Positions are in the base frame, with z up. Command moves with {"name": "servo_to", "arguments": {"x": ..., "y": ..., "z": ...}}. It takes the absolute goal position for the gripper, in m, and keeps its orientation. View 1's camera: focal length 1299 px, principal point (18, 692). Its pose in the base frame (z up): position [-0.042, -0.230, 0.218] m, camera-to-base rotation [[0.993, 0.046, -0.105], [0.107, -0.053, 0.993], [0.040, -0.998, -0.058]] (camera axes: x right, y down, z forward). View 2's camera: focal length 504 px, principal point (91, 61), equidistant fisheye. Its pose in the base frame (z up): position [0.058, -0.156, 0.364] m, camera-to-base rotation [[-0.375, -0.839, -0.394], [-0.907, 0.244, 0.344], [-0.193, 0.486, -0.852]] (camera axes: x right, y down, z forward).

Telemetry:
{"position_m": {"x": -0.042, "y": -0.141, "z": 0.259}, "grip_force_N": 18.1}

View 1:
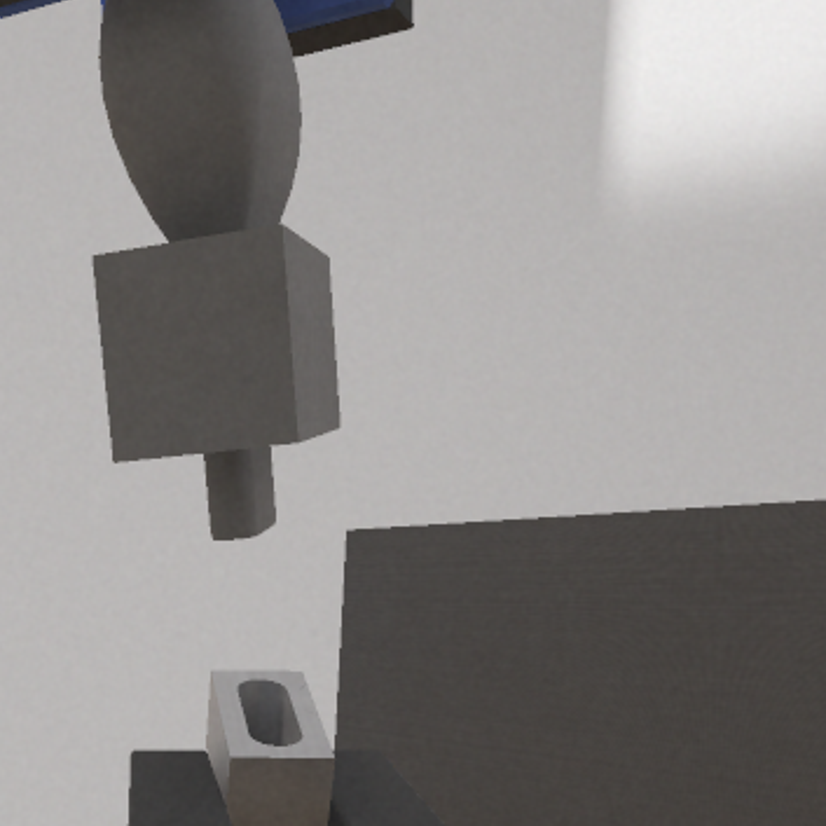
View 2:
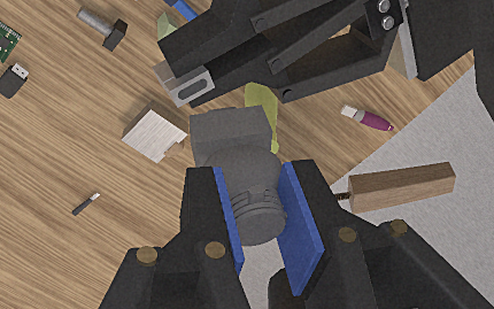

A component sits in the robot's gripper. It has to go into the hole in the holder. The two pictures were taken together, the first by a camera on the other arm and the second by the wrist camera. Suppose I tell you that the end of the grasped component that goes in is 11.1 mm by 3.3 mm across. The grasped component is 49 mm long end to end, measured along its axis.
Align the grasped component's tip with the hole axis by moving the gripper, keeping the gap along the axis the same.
{"name": "servo_to", "arguments": {"x": -0.039, "y": -0.138, "z": 0.260}}
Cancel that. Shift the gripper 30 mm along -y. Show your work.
Now at {"x": -0.042, "y": -0.141, "z": 0.259}
Move by {"x": 0.000, "y": -0.030, "z": 0.000}
x: -0.042 + 0.000 = -0.042
y: -0.141 - 0.030 = -0.171
z: 0.259 + 0.000 = 0.259
Final answer: {"name": "servo_to", "arguments": {"x": -0.042, "y": -0.171, "z": 0.259}}
